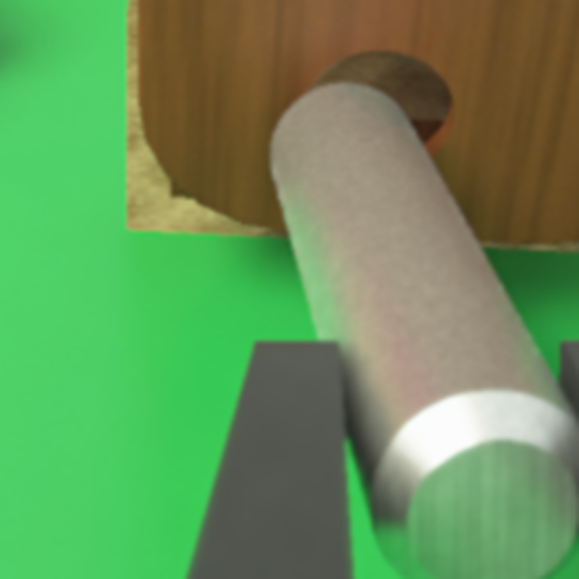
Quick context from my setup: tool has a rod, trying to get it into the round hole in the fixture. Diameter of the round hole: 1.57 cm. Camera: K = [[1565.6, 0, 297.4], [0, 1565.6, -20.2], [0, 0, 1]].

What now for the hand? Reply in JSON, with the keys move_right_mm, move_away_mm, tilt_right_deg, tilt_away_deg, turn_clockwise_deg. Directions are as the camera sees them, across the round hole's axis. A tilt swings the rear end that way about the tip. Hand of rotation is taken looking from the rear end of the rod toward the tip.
{"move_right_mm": 4.0, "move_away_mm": -1.5, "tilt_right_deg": -8, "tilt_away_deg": 17, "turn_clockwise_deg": 0}
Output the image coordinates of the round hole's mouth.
(378, 114)
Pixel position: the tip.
(340, 146)
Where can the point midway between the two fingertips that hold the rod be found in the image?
(448, 384)
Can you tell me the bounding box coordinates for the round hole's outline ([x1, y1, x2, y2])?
[302, 50, 454, 174]
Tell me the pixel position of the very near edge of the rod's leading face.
(335, 96)
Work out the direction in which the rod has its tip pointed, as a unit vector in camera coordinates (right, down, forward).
[-0.11, -0.24, 0.97]
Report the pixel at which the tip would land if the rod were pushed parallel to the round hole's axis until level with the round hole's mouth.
(339, 127)
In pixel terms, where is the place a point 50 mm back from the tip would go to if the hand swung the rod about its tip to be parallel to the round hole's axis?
(353, 550)
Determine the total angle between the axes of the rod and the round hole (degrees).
18°
